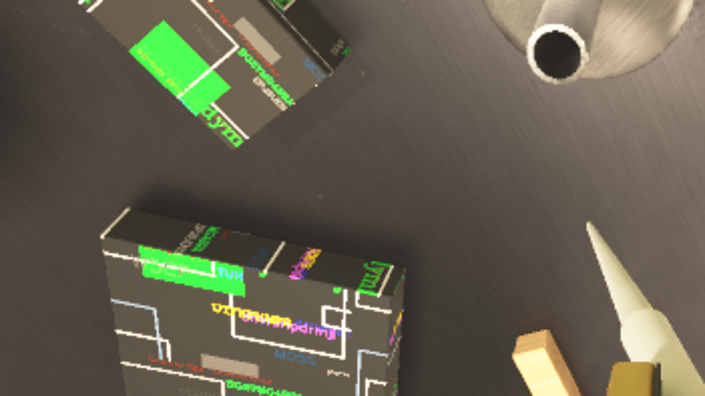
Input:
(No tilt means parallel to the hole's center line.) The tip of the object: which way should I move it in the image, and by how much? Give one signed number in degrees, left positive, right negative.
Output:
-15°
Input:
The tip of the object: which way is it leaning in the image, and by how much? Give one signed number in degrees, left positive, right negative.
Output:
15°
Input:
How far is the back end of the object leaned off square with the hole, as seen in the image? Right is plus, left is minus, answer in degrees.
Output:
15°
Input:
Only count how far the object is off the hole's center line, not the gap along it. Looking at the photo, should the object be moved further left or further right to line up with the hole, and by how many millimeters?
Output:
Further left, 16.2 mm
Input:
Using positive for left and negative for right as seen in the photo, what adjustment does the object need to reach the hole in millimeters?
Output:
+16.2 mm
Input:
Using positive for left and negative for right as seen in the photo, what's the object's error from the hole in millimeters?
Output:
-16.2 mm
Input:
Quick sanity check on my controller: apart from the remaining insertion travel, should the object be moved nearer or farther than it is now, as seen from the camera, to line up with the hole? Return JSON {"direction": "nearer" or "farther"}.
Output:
{"direction": "nearer"}
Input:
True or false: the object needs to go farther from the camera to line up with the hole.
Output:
False
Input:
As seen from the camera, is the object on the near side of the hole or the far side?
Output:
far
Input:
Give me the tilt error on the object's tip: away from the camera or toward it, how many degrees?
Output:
Away from the camera, 11°
